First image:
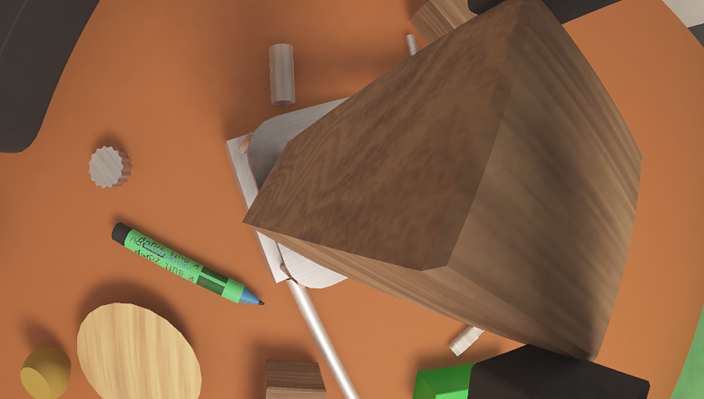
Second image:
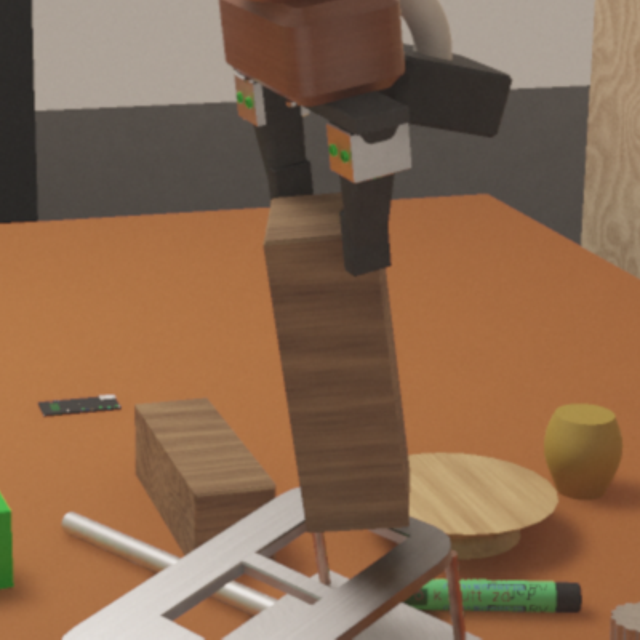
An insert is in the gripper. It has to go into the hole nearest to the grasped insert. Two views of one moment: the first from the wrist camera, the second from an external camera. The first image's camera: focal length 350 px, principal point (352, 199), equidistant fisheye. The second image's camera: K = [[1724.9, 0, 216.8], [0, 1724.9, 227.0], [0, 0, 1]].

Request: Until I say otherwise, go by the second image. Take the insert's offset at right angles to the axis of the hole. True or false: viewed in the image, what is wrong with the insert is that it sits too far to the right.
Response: True
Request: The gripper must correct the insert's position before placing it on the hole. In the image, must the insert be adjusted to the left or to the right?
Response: To the left
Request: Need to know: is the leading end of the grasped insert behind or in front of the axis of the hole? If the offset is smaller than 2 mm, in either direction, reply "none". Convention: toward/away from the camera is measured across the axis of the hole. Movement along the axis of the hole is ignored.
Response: behind
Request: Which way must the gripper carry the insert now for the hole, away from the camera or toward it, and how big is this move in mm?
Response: Toward the camera, 11.2 mm.
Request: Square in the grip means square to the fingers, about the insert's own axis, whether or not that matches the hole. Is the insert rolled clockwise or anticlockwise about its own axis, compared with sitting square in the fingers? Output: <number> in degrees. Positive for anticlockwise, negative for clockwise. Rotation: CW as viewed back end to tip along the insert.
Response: -30.2
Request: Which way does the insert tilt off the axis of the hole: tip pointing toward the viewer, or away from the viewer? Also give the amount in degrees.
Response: away, 2.0 deg
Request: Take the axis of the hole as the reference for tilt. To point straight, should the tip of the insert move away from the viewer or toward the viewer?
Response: toward
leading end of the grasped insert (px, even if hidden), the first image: (302, 204)
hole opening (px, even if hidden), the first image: (330, 192)
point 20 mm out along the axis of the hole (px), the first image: (346, 192)
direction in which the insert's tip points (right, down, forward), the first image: [-0.42, 0.03, 0.91]
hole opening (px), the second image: (332, 544)
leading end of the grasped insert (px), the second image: (359, 502)
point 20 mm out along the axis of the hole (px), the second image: (325, 499)
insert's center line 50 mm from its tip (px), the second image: (344, 391)
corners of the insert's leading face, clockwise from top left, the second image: (315, 479), (407, 473), (406, 527), (310, 533)
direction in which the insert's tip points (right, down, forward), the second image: [0.15, 0.90, 0.41]
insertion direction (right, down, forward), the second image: [0.15, 0.92, 0.38]
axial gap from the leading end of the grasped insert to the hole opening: 9.7 mm
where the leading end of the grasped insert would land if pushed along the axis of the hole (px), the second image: (362, 524)
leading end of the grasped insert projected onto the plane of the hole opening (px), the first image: (297, 204)
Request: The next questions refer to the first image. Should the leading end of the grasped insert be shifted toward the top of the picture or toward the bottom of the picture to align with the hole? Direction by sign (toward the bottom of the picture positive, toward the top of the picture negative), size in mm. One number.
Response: -5.3
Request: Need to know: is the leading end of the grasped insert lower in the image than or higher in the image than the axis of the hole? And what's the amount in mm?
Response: lower, 5.3 mm
